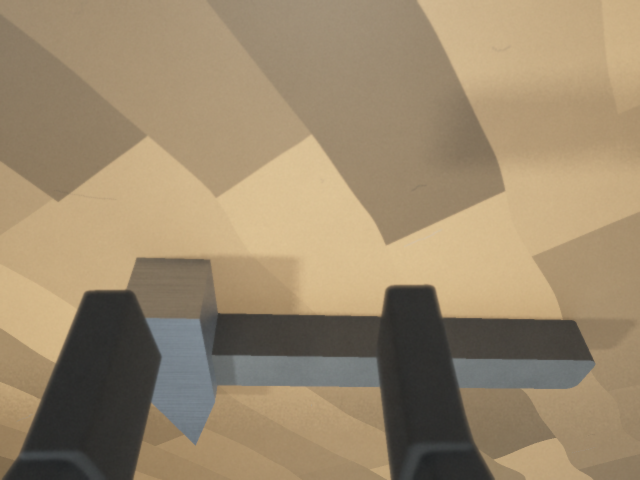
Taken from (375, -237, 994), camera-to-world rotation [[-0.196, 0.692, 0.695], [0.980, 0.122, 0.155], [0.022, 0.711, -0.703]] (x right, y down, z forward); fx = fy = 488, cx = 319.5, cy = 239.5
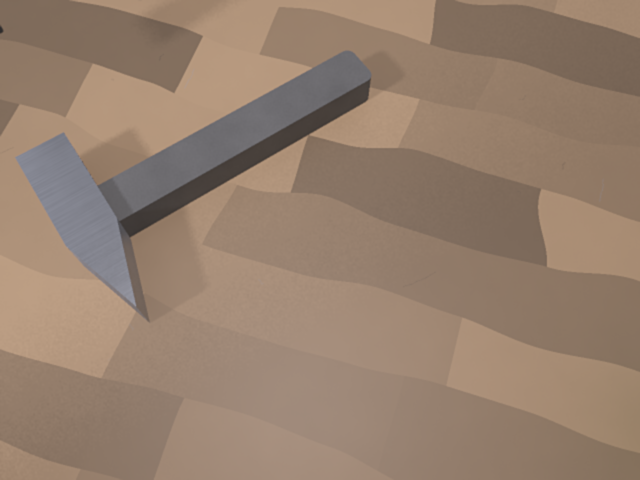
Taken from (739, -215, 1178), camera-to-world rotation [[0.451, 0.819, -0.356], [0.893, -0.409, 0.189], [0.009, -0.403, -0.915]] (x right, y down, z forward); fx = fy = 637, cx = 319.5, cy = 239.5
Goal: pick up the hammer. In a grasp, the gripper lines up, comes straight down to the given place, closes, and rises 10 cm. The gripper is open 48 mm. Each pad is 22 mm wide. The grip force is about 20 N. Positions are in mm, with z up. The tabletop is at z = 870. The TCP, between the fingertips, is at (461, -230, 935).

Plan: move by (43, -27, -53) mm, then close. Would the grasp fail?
Yes.

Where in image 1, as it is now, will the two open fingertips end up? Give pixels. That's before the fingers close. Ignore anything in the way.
(108, 260) and (251, 258)

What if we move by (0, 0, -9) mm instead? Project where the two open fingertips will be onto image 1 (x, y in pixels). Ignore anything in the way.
(158, 291) and (374, 287)

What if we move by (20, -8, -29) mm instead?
(147, 276) and (321, 273)

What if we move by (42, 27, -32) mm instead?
(264, 326) and (412, 323)

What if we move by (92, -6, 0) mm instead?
(143, 479) and (286, 476)
